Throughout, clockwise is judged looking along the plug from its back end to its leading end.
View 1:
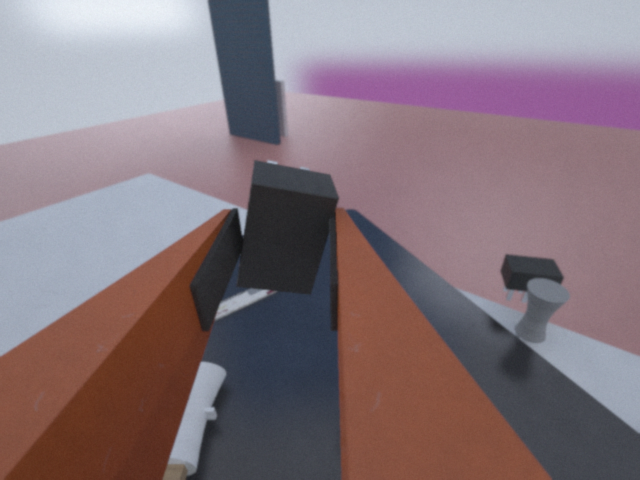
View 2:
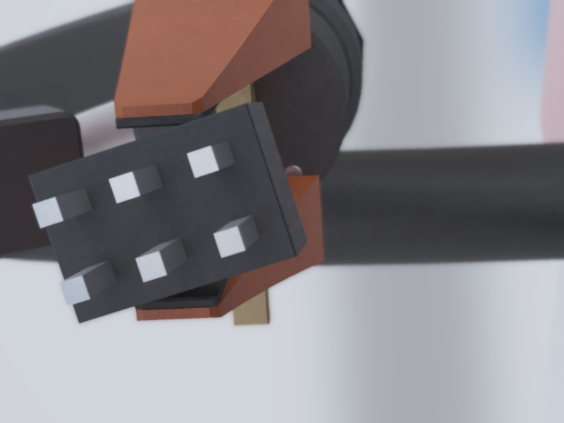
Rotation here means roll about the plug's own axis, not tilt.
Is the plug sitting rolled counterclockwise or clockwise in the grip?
Clockwise
